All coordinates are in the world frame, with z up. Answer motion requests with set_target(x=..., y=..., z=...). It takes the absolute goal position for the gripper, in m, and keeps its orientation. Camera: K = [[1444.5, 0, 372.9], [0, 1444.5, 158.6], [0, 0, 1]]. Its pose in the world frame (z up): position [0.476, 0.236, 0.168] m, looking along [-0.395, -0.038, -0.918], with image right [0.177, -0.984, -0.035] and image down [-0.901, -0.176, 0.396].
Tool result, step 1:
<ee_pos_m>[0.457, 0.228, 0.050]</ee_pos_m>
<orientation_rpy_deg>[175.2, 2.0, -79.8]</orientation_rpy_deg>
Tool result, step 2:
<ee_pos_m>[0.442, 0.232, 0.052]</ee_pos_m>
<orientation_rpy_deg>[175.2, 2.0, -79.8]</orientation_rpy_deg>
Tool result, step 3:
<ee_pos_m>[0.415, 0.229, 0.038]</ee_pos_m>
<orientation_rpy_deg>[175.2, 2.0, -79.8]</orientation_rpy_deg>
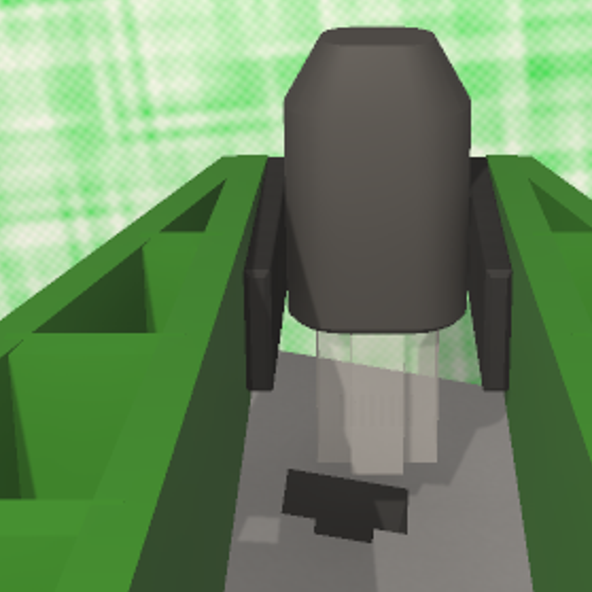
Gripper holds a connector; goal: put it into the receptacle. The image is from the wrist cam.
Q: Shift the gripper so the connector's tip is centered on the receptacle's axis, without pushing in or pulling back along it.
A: set_target(x=0.415, y=0.231, z=0.042)
